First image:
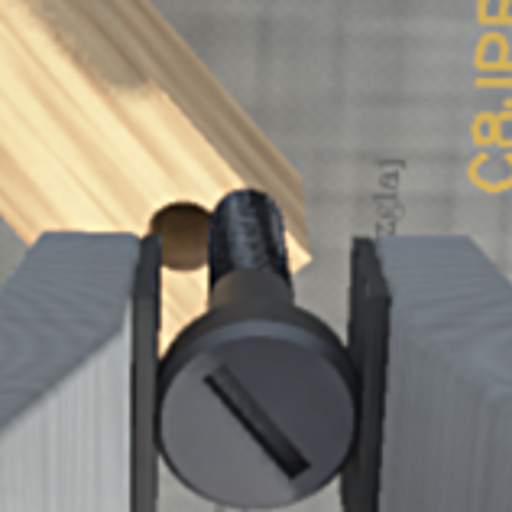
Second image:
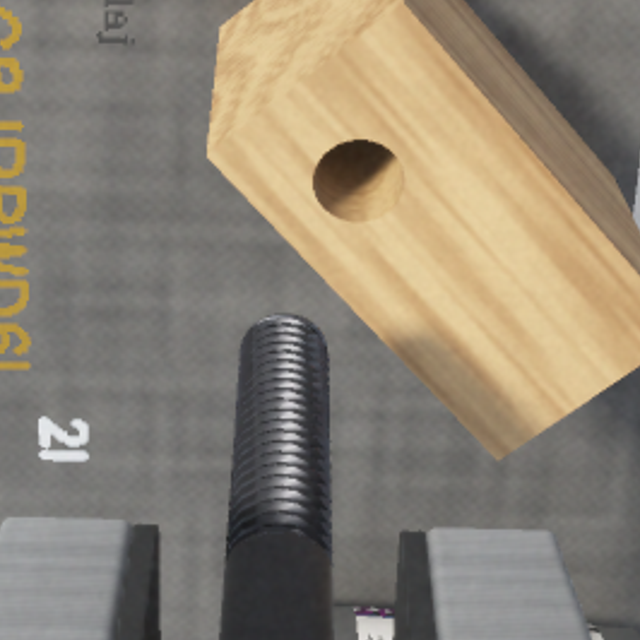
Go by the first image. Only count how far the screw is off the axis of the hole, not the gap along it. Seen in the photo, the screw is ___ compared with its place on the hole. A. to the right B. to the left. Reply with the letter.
A
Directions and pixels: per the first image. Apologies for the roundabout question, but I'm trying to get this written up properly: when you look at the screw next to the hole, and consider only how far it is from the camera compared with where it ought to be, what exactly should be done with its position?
Move it farther from the camera
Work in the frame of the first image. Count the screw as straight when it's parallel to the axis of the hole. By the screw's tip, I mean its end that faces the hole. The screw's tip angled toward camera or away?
away
